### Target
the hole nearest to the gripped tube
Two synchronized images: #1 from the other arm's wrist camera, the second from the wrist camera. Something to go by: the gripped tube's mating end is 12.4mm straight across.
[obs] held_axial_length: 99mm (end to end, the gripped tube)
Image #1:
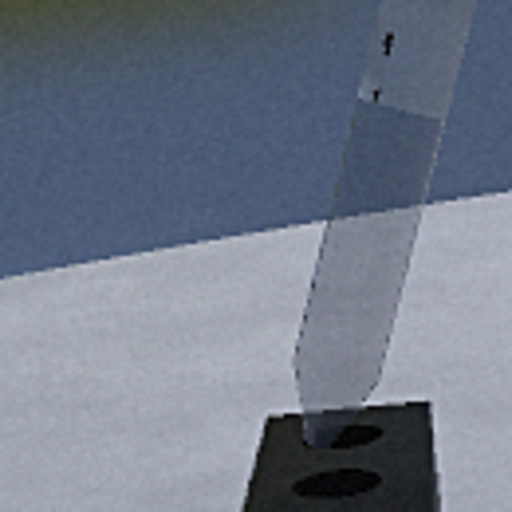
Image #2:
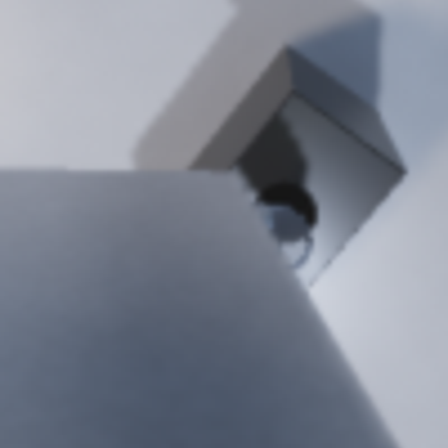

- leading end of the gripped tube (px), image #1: x=317, y=445
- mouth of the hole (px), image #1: x=336, y=483
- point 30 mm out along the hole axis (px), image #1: x=312, y=278
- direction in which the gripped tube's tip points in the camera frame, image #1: [-0.24, 0.93, 0.28]
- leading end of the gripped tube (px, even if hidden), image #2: x=296, y=228
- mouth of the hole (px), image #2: x=284, y=213
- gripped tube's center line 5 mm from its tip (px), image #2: x=289, y=233
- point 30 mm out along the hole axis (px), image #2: x=289, y=274
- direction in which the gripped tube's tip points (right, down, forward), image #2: [0.47, -0.07, 0.88]
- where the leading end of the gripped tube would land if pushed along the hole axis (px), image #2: x=295, y=216
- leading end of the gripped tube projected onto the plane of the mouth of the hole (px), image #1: x=322, y=486

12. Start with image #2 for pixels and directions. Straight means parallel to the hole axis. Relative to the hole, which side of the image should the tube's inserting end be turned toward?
Left

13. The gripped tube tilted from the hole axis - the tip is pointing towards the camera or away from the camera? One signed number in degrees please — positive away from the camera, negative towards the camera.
10

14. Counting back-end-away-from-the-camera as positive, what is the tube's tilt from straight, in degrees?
-10 degrees

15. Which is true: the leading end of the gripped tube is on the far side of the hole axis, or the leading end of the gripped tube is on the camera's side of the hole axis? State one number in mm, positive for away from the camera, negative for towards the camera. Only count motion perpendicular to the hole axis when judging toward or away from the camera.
0.9

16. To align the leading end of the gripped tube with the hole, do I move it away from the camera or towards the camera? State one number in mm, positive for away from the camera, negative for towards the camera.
-0.9

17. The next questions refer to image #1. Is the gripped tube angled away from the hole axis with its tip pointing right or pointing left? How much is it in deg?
20° left

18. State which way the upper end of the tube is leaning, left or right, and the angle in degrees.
Right, 20 degrees
